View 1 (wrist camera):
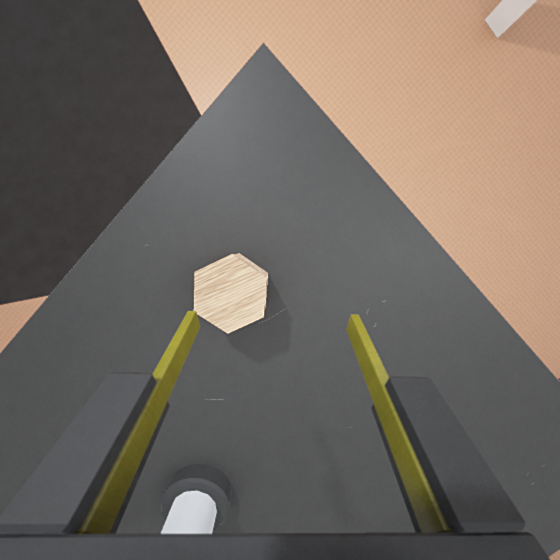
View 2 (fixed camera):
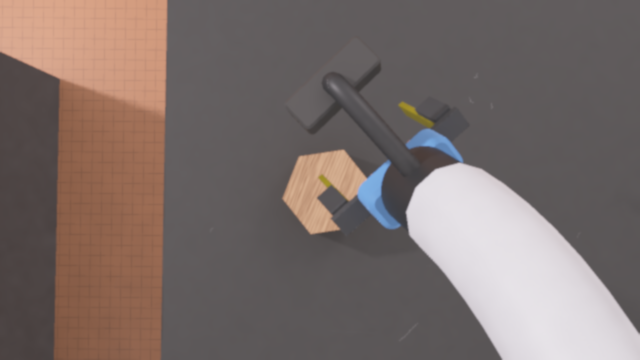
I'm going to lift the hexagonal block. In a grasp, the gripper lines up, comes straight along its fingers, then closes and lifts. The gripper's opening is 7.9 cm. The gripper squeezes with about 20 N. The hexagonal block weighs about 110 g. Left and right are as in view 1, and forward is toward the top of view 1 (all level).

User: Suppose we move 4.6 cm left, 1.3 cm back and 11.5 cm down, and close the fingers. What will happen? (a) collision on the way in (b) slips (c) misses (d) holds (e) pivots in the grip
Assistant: d

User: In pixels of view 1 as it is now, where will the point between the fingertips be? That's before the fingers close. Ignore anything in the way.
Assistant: (233, 295)

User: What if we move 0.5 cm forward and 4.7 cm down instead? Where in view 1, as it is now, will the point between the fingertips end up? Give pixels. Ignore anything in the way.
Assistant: (274, 292)

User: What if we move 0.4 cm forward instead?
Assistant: (273, 313)
